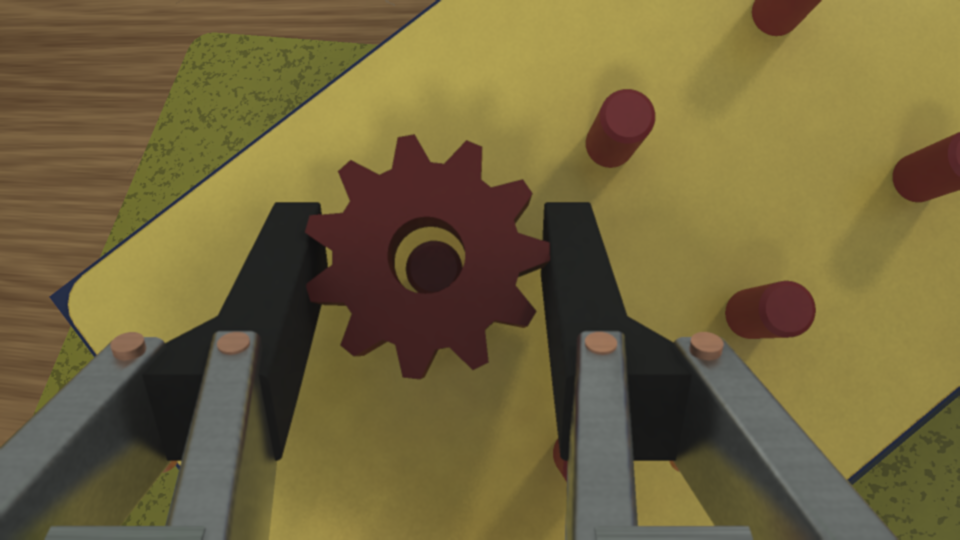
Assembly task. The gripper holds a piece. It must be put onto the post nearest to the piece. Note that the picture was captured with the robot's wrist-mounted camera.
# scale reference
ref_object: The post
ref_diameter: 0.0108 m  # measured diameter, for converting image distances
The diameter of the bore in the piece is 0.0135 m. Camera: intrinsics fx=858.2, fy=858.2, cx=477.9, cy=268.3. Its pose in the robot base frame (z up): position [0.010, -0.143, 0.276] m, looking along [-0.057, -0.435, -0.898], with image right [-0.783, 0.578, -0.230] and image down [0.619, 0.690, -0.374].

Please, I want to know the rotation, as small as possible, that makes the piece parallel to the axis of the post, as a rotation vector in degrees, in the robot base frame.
[0, 0, 0]
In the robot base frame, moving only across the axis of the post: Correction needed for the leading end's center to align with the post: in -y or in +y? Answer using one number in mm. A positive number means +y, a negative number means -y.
1.1
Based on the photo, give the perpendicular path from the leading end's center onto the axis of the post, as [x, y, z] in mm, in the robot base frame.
[0.2, 1.1, -0.5]
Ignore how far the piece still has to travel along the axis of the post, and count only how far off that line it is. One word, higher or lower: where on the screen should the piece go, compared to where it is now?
lower
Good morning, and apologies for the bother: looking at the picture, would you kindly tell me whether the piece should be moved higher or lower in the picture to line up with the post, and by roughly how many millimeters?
Lower, by 1.1 mm
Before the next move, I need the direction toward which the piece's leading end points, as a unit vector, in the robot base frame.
[0.00, -0.37, -0.93]
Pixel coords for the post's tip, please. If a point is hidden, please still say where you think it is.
(433, 268)
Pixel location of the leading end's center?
(430, 262)
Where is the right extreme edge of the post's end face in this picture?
(456, 268)
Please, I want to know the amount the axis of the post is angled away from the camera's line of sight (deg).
6.1
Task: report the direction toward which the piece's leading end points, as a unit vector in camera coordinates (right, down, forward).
[0.00, 0.09, 1.00]
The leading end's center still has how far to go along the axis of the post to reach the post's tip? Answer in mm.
Hard to tell from nearly end-on: about 0 to 14 mm. A side view would settle it.
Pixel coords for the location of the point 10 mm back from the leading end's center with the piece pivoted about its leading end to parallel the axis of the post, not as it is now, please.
(427, 256)
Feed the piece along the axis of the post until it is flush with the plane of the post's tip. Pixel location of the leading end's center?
(430, 262)
